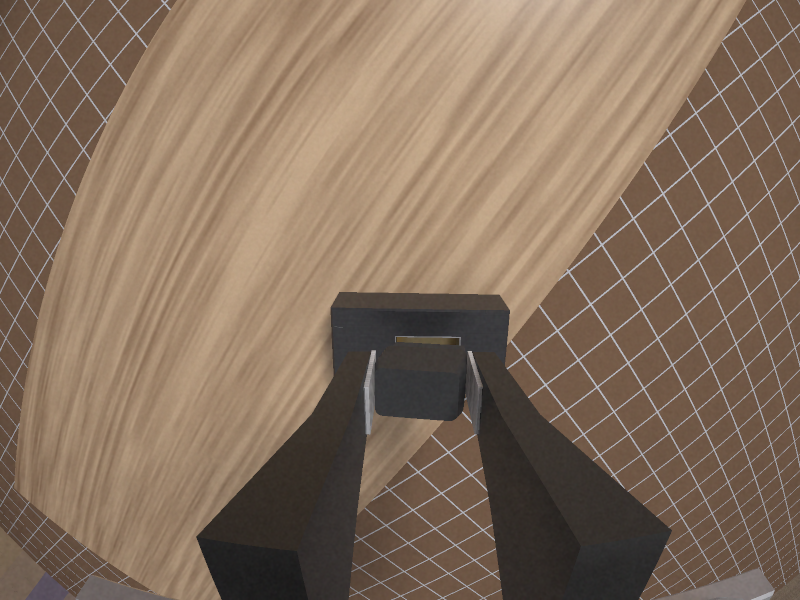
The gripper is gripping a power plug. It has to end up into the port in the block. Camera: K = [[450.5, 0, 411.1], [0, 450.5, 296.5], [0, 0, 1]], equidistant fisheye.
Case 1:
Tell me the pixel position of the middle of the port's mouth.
(427, 352)

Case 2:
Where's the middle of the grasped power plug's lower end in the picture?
(429, 360)

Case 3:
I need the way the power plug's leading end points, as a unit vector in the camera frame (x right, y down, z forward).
[0.15, -0.17, 0.97]

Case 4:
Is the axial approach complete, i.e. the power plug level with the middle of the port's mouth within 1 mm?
No

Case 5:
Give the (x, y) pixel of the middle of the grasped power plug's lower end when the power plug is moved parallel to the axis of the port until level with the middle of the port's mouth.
(427, 341)

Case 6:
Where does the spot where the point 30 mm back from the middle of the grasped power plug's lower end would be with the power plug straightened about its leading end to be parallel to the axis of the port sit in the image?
(433, 403)

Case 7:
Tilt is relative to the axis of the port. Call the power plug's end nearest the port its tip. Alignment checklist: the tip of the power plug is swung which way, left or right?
right

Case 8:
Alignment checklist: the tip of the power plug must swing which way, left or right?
left

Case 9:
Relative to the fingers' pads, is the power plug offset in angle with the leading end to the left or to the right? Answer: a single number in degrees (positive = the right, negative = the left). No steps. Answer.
9

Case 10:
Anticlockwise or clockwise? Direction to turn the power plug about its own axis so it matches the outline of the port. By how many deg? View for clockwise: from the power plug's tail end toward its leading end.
Clockwise, 1°

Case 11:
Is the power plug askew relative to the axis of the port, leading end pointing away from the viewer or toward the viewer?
Away

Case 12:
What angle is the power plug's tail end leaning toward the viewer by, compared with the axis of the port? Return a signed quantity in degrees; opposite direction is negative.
7

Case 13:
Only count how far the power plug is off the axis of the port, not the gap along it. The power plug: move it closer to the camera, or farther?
Farther

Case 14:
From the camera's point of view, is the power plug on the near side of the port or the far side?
The near side.
